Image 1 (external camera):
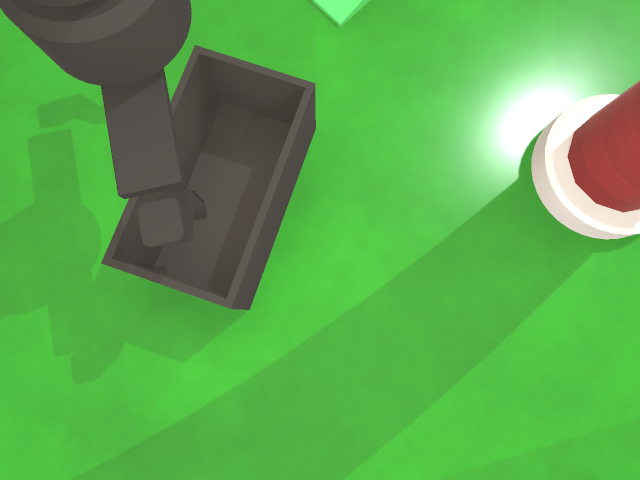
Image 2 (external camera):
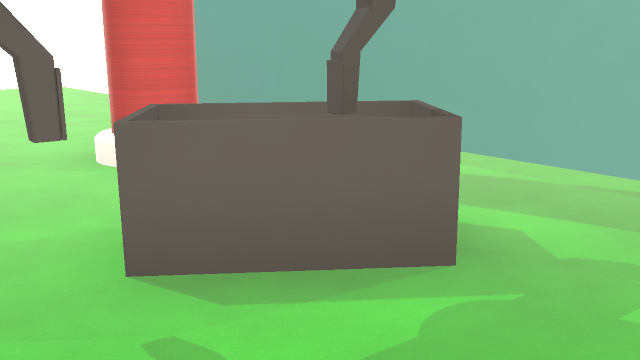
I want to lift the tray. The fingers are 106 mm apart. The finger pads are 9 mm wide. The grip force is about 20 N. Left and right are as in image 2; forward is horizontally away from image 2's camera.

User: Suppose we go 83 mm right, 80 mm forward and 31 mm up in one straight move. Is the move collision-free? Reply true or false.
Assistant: true
